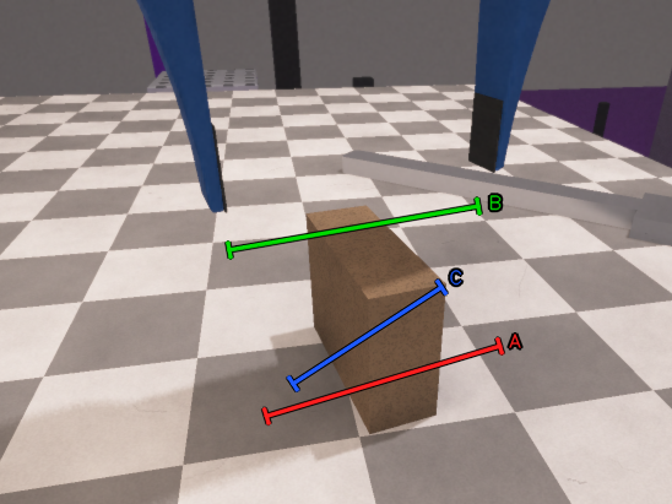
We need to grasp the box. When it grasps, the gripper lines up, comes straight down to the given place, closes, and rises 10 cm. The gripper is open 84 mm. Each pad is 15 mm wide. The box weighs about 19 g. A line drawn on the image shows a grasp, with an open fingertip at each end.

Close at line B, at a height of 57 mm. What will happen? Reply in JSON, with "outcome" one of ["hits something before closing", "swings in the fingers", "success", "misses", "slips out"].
{"outcome": "misses"}
